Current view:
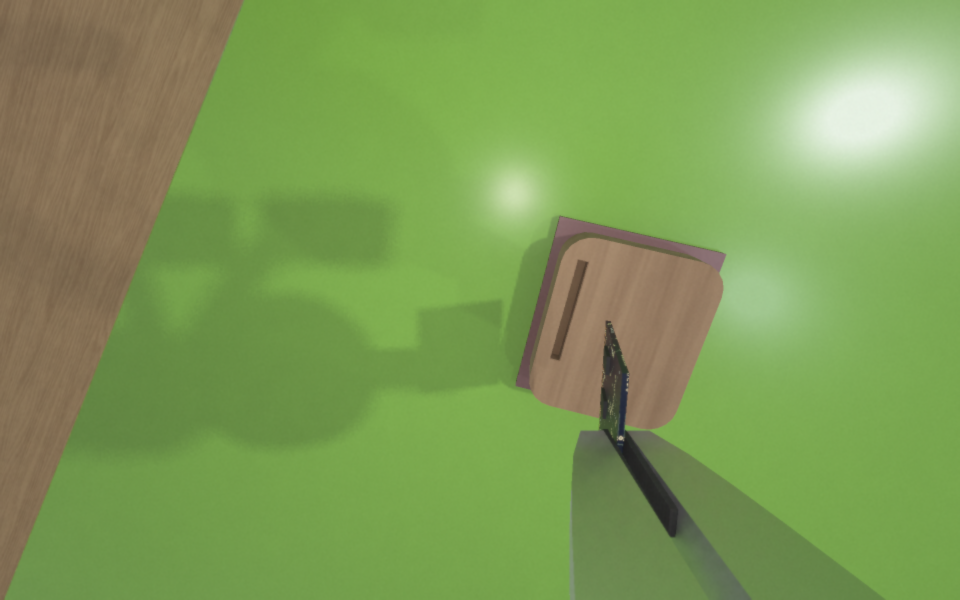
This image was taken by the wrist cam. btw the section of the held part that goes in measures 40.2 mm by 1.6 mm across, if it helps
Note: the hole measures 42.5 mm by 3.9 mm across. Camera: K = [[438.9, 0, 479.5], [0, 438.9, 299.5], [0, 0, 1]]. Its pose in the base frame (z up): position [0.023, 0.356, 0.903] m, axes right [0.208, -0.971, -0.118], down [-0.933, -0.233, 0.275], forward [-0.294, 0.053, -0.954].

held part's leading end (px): (604, 377)
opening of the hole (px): (568, 312)
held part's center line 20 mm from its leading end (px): (609, 405)
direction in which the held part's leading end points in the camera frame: [0.19, -0.23, 0.96]
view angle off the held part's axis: 23°
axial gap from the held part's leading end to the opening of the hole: 32 mm
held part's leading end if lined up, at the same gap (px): (575, 340)
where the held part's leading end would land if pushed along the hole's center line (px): (592, 343)
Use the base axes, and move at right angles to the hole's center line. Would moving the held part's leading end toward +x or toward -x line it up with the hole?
+x
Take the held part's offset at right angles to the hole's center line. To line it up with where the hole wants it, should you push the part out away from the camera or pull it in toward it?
Pull in
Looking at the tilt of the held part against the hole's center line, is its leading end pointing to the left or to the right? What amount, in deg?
3° right
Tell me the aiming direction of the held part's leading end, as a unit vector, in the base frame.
[-0.03, -0.08, -1.00]
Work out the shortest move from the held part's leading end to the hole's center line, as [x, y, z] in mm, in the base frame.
[10.5, 12.7, 0.0]
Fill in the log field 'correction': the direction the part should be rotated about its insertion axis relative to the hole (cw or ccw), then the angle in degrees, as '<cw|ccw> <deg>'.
cw 13
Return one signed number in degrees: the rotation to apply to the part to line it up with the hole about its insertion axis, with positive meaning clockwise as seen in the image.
13
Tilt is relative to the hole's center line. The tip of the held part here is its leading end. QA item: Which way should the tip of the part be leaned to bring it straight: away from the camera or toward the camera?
The tip should be leaned 4° toward the camera.
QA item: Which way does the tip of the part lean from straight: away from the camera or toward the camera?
The tip leans 4° away from the camera.
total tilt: 5°
